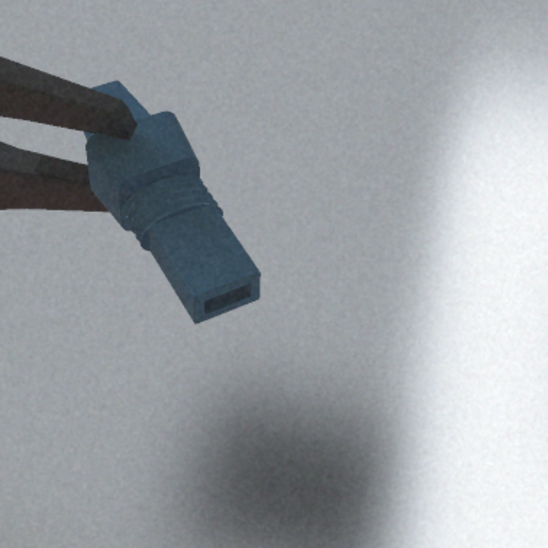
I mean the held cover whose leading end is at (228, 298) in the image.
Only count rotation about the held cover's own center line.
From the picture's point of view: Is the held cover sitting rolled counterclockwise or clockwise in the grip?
clockwise

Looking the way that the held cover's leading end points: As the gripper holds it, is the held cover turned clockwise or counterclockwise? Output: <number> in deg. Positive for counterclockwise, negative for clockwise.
15

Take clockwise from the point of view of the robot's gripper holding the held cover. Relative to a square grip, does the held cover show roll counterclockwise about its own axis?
yes
